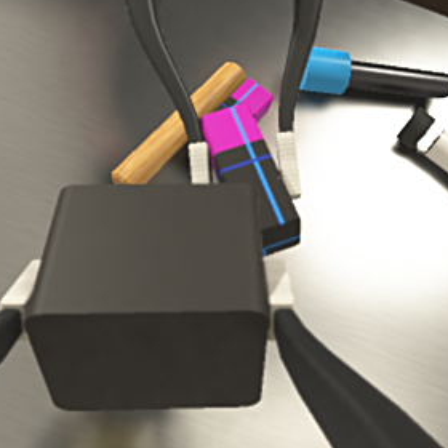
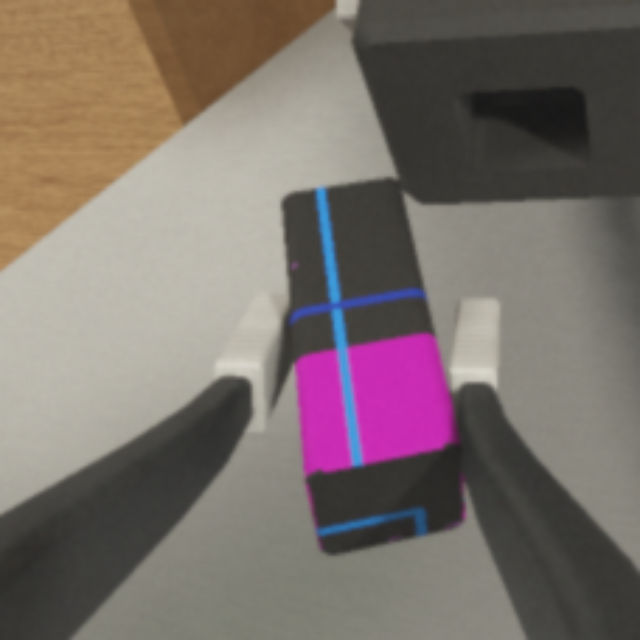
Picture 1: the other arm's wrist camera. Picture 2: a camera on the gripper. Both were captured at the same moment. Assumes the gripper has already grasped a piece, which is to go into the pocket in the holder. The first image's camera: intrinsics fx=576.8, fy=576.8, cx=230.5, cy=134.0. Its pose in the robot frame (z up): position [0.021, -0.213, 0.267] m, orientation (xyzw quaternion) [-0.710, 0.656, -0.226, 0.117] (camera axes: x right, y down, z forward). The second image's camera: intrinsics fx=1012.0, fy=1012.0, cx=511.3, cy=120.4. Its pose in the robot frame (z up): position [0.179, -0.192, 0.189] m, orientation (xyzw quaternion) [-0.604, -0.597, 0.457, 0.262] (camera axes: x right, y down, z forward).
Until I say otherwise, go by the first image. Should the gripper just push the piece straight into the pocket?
No. Tilt the piece's rear end 16° to the right and 12° further from the camera, pivoting on its tip. Roll it 8° anticlockwise, as seen from its rear end. Move the piece 25.0 mm to the left and 11.2 mm nearer to the camera. Then push it straight in.
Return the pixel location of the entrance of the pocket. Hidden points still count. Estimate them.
(176, 235)
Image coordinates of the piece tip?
(274, 241)
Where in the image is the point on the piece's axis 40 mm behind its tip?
(228, 130)
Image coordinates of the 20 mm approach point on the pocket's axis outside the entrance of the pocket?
(179, 178)
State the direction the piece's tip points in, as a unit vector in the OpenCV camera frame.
[0.31, 0.74, -0.59]
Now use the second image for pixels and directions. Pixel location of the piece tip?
(346, 226)
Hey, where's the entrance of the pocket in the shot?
(524, 131)
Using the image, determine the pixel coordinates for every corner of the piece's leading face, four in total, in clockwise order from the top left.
(278, 192), (400, 173), (407, 258), (294, 277)
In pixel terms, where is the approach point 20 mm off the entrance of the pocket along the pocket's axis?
(520, 264)
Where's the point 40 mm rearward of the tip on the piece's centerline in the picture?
(386, 482)
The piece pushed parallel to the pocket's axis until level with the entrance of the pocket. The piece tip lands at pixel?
(352, 187)
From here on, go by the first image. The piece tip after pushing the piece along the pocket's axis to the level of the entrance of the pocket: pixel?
(276, 260)
